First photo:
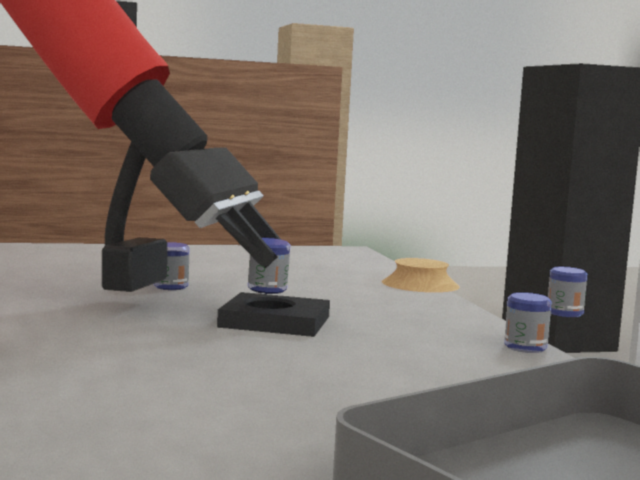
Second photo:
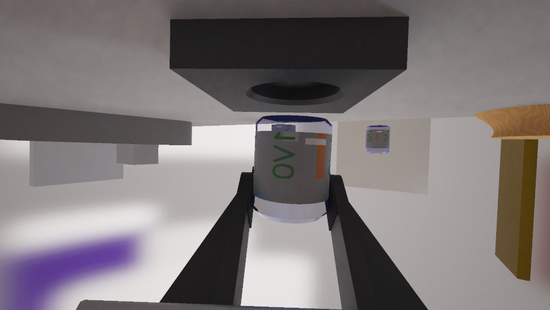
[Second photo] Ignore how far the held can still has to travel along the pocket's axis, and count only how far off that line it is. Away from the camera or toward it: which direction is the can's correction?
Away from the camera.
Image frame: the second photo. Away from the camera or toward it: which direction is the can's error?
Toward the camera.
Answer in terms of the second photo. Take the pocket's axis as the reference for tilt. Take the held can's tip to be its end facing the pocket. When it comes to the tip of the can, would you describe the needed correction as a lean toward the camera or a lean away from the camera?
Away
